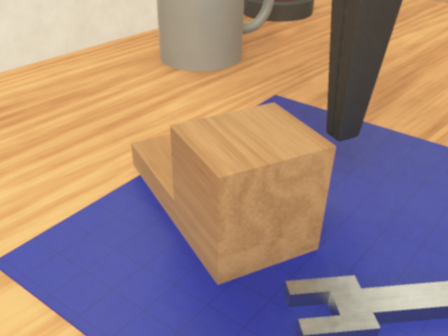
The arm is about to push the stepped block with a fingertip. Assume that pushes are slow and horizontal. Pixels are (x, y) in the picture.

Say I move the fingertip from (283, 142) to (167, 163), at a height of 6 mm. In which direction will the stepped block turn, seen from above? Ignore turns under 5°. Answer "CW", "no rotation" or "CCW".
CCW
